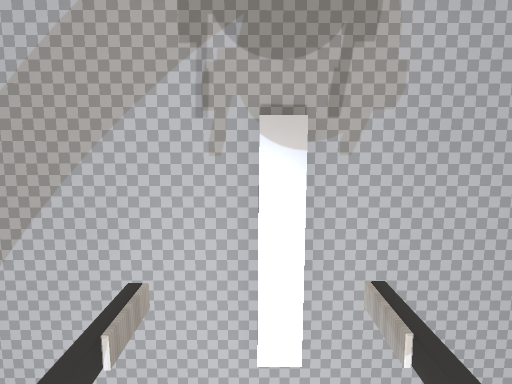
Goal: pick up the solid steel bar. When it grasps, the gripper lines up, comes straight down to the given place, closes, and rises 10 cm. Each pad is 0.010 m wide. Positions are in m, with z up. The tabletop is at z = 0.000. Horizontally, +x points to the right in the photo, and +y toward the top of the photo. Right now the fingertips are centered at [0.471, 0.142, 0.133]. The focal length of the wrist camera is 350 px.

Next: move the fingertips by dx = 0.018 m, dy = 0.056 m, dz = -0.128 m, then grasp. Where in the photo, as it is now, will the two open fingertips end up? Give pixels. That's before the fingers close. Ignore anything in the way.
[226, 140] and [336, 139]

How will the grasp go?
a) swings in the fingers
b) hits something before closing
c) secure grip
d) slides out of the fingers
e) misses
a
